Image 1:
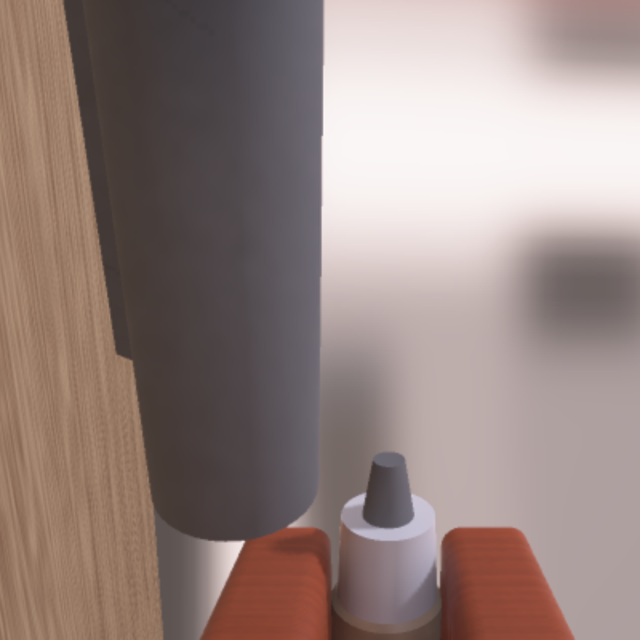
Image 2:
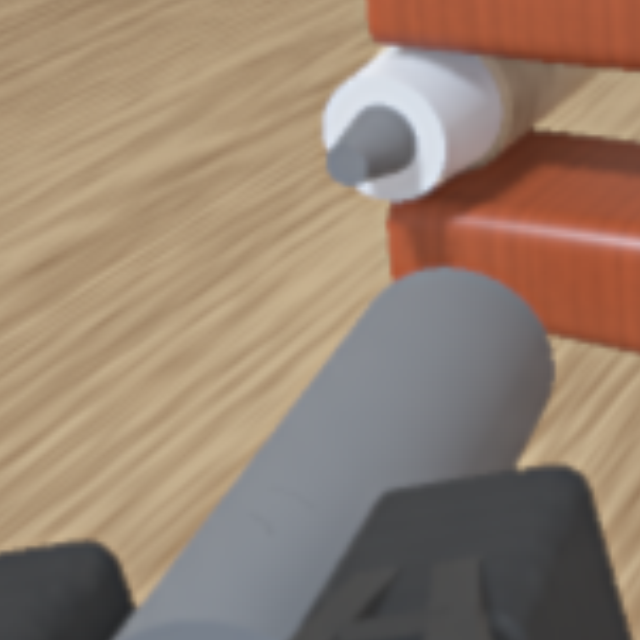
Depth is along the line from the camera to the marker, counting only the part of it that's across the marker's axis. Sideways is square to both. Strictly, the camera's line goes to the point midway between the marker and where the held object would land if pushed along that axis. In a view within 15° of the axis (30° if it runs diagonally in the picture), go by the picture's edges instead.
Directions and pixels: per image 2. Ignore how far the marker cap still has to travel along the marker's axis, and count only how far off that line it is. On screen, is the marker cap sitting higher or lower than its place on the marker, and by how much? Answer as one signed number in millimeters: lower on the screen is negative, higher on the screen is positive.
-14 mm

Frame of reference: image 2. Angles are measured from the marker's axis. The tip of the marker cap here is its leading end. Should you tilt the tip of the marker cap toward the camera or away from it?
toward
